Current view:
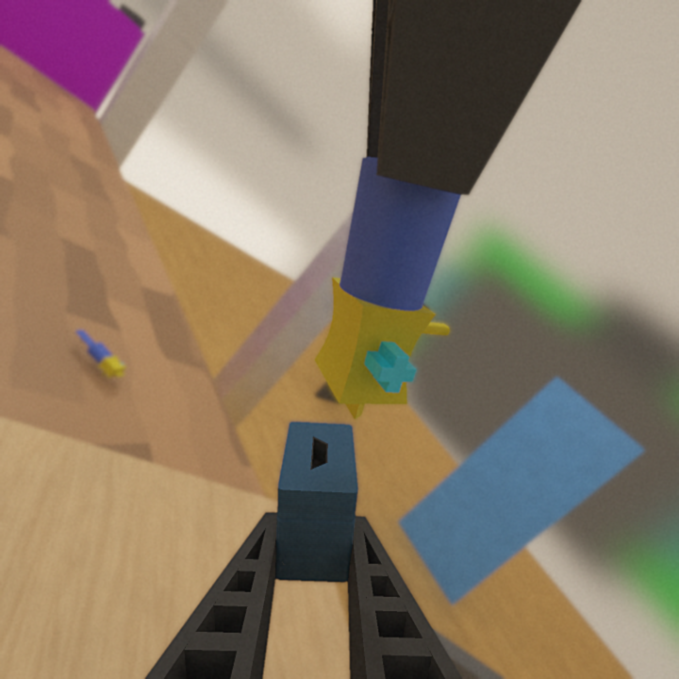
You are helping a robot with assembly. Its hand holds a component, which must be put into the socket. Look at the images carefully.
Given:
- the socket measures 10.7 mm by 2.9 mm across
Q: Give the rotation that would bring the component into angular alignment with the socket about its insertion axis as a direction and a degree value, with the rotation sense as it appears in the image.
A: clockwise 17.6 deg
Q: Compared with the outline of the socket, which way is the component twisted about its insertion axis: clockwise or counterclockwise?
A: It's twisted counterclockwise.
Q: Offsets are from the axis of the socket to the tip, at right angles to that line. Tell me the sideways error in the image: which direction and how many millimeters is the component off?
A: Right, 5 mm
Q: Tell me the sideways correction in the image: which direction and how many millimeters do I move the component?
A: Left, 5 mm
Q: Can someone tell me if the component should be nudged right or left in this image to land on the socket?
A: It should be nudged left.
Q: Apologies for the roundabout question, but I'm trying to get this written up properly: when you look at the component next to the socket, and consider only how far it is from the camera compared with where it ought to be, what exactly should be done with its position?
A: Move it farther from the camera
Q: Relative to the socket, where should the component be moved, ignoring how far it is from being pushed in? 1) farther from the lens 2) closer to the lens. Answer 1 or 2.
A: 1
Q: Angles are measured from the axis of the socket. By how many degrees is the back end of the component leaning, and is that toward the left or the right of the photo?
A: 7.9°, toward the right.
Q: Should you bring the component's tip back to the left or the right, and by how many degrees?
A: The right, 7.9°
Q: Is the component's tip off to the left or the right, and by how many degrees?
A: The left, 7.9°
